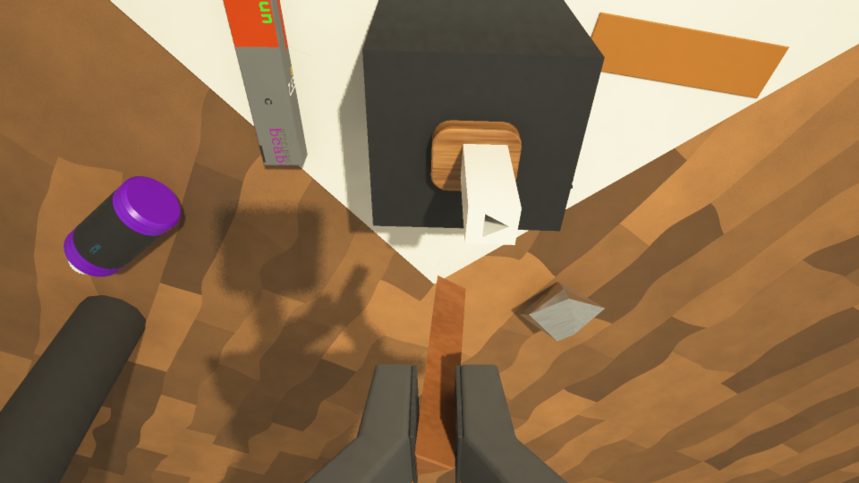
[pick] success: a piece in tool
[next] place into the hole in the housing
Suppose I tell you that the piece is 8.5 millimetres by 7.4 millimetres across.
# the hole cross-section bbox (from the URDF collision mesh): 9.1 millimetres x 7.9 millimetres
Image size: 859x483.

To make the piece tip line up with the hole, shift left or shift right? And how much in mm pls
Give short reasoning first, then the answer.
Leading end at (447, 286), hole at (492, 226)
Gap along the axis ≈ 25.8 mm
Pushed straight in, it lands at (445, 225)
Its miss has a component of 46.4 px left
Scale that way ≈ 3.31 px/mm
Offset = 46.4 / 3.31 = 14.0 mm
Answer: 14.0 mm right
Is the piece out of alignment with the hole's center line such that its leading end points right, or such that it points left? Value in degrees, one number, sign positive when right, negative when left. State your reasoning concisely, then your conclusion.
Leading end at (447, 286)
30 mm back along its center line: (436, 385)
If it were straight, that would be at (449, 385)
The difference has a component of 12.5 px left
At about 4.6 px/mm, that's 12.5 / 4.6 = 2.7 mm
Its tail end leans asin(2.7 / 30) = 5° that way, so its leading end points right
Answer: +5
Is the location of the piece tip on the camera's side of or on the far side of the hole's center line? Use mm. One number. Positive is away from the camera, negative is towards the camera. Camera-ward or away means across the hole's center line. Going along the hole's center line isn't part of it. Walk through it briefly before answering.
Leading end at (447, 286), hole at (492, 226)
Gap along the axis ≈ 25.8 mm
Pushed straight in, it lands at (445, 225)
Its miss has a component of 5.2 px towards the camera
Scale that way ≈ 2.57 px/mm
Offset = 5.2 / 2.57 = 2.0 mm
Answer: -2.0
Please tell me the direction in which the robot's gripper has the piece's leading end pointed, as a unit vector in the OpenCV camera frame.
[0.10, -0.65, 0.76]
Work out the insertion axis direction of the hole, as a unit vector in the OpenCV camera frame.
[0.01, -0.65, 0.76]
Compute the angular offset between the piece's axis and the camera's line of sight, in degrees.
46
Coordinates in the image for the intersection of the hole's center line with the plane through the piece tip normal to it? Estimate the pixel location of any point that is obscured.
(500, 287)
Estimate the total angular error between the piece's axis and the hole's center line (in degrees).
5
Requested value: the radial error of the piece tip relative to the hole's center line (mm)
14.2
